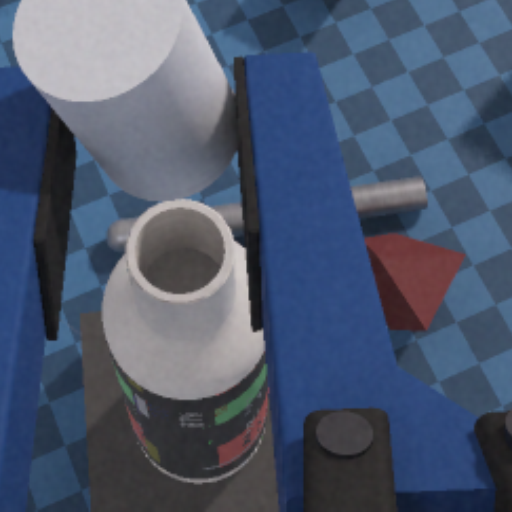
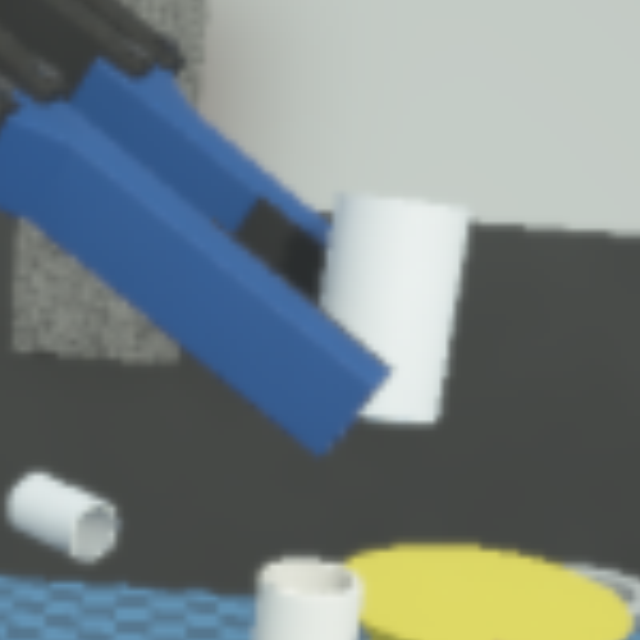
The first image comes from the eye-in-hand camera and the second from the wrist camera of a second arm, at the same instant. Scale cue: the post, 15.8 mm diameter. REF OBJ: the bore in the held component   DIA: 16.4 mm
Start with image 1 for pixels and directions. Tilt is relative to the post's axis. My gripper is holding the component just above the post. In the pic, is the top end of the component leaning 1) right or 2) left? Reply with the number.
2

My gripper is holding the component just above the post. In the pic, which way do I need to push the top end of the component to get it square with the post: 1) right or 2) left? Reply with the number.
1

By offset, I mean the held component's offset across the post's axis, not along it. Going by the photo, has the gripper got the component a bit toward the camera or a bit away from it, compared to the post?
A bit away from the camera, 6 mm.

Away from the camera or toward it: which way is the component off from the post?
away
